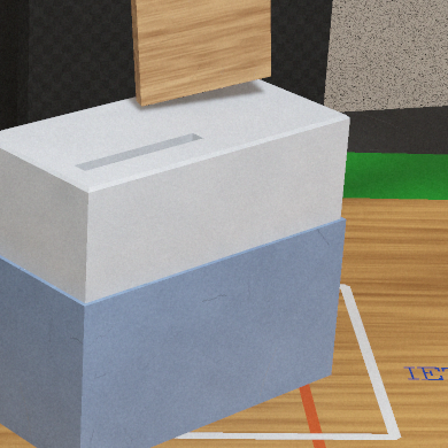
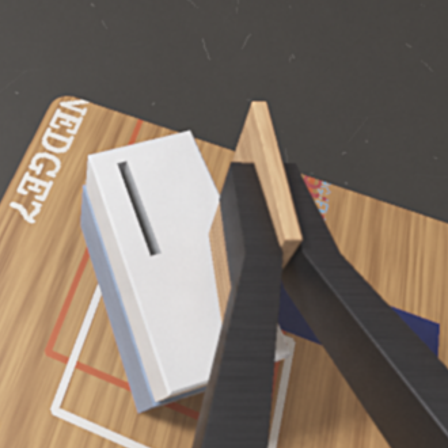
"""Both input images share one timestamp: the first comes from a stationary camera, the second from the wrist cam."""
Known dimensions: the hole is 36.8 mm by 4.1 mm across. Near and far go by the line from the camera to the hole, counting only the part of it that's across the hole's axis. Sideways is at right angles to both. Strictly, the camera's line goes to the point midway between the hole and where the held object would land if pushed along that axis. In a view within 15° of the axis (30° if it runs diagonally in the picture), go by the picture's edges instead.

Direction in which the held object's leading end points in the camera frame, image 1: [0.03, 0.84, 0.54]
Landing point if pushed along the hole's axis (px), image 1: [203, 104]
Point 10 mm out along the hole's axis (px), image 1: [141, 111]
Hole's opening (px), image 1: [140, 151]
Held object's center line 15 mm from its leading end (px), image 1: [202, 34]
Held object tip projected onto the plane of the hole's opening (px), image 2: [217, 287]

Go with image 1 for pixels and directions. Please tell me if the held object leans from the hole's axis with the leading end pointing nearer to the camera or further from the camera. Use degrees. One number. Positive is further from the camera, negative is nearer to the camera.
6.3

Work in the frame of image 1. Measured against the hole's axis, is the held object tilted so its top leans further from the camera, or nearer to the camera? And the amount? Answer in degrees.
6.3 deg nearer
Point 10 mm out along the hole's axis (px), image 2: [141, 194]

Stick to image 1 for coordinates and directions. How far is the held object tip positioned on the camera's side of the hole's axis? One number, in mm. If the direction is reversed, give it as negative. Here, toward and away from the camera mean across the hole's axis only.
-35

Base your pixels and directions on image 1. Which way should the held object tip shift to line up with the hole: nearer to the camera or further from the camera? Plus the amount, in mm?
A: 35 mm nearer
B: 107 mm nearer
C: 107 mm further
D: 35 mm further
A
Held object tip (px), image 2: [220, 284]

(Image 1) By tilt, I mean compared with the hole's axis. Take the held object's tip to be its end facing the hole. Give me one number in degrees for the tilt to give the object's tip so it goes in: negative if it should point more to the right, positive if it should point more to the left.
+4.7°

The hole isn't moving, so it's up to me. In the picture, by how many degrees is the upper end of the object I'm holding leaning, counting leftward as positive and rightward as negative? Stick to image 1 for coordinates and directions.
4.7°

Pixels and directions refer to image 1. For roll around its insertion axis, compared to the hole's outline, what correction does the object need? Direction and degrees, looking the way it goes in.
Counterclockwise 16.6°

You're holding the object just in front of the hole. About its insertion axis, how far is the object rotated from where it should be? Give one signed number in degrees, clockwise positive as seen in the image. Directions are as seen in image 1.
+16.6°
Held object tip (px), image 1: [204, 89]
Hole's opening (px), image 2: [138, 206]
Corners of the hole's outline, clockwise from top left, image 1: [73, 165], [192, 133], [203, 138], [84, 171]

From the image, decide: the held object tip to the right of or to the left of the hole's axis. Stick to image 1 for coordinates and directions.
Right
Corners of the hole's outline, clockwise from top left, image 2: [116, 163], [127, 160], [161, 253], [150, 256]

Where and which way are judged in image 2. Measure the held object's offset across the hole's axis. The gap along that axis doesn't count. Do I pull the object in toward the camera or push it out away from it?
Push it out away from the camera, 12 mm.

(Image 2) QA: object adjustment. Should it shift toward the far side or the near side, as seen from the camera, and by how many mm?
Far side, 12 mm

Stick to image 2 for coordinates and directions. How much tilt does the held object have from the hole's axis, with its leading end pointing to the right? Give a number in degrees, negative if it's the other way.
6.7
